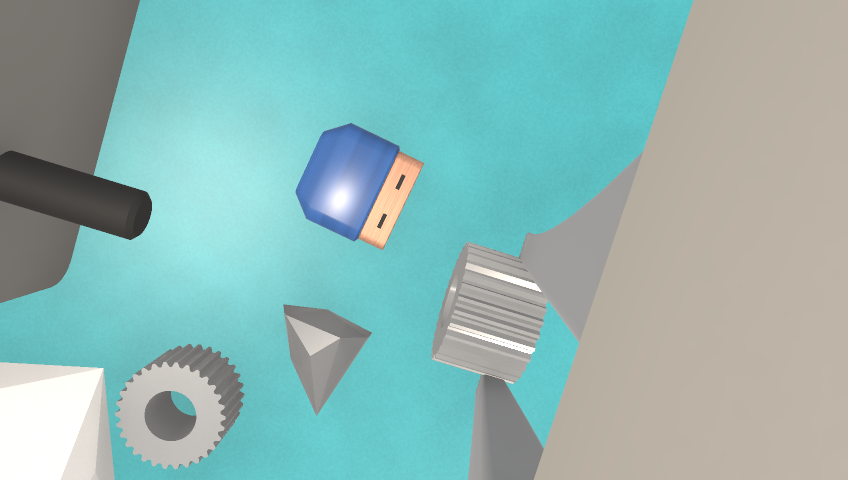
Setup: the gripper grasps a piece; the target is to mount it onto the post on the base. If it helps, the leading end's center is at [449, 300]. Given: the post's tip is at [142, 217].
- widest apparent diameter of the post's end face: 40 px
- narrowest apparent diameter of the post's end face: 14 px
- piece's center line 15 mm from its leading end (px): [507, 317]
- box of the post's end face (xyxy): [133, 198, 152, 236]
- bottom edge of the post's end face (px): [136, 236]
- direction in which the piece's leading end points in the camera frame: [-0.95, -0.30, -0.05]
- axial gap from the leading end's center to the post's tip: 72.6 mm
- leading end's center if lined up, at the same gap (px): [452, 311]
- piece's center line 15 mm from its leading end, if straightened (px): [507, 317]
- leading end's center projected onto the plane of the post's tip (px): [165, 213]
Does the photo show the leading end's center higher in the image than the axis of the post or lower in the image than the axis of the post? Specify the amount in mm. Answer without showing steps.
higher, 2.3 mm
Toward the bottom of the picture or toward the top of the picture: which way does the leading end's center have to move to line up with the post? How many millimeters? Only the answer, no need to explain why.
down, 2.3 mm
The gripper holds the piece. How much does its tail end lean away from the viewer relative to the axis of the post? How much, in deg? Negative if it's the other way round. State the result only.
1
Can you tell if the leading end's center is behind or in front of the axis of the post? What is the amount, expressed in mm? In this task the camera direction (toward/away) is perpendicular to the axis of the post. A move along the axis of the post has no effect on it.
behind, 14.0 mm
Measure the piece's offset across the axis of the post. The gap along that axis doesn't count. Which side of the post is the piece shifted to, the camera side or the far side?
The far side, 14.0 mm.
